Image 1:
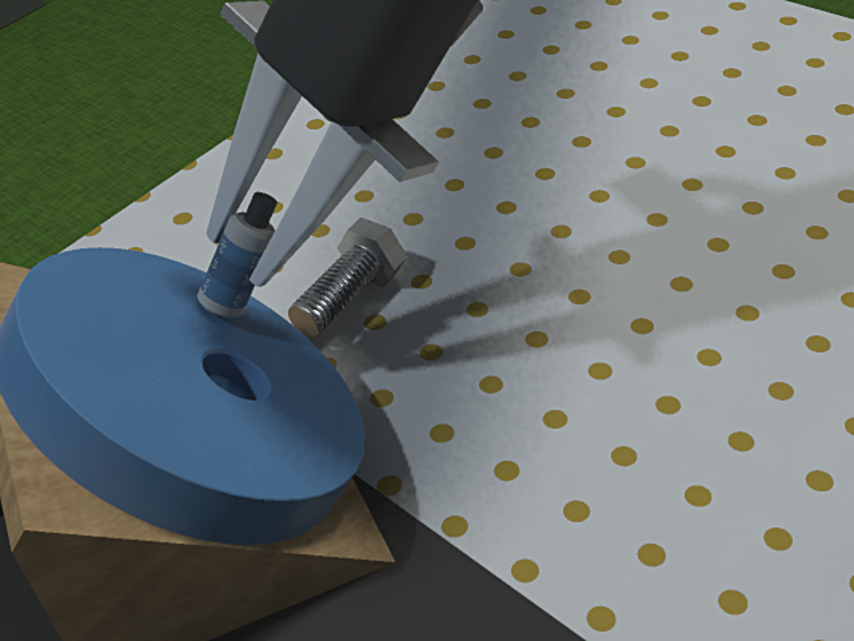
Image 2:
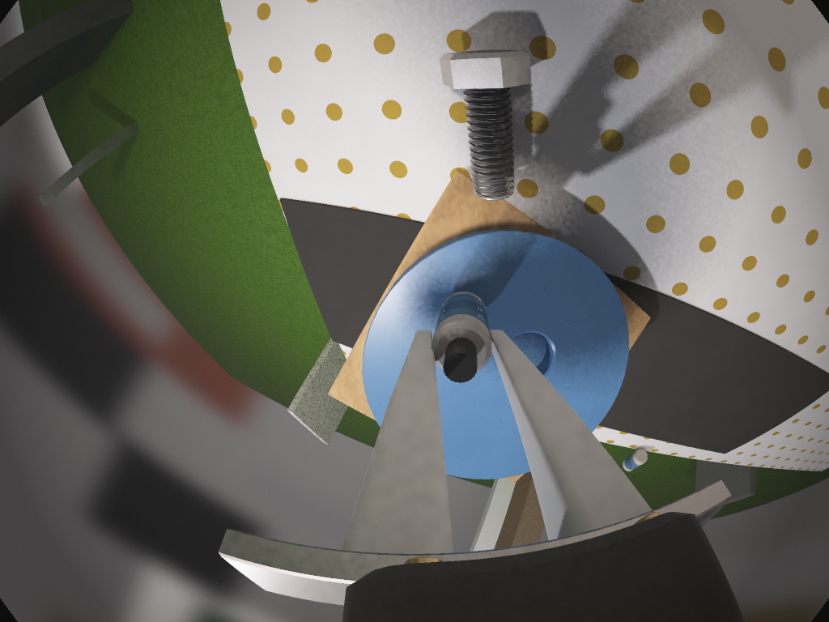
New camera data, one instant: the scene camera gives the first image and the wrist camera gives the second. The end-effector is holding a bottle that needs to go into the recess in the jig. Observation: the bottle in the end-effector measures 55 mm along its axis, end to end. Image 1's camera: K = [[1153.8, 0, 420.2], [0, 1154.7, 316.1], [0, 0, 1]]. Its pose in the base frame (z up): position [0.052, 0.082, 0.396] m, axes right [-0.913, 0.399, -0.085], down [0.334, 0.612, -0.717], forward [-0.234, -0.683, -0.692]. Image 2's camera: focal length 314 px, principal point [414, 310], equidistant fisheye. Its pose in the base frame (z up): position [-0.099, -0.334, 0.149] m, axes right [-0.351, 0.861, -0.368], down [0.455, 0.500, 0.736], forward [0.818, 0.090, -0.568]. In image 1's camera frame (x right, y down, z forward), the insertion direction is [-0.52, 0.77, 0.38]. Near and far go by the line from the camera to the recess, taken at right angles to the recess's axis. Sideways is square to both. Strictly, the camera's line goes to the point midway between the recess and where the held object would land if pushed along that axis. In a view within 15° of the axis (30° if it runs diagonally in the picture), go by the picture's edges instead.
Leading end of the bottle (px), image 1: [218, 307]
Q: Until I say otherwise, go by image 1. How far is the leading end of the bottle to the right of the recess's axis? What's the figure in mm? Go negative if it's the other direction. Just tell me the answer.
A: -20.8
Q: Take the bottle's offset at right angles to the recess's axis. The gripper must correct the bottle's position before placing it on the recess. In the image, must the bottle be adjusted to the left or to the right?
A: To the right
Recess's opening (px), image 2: [527, 359]
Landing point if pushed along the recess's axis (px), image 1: [216, 311]
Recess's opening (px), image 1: [236, 374]
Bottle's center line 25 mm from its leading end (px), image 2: [462, 331]
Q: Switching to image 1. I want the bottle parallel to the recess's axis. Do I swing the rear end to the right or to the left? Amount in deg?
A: 6.2° right
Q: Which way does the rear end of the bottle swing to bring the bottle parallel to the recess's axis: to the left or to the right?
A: Right
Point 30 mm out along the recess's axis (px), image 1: [270, 318]
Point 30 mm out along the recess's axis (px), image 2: [545, 388]
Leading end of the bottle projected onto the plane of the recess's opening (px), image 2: [463, 310]
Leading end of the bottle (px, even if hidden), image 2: [463, 312]
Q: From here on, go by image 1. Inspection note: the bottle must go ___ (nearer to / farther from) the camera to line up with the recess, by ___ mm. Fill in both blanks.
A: Nearer to, 38.5 mm
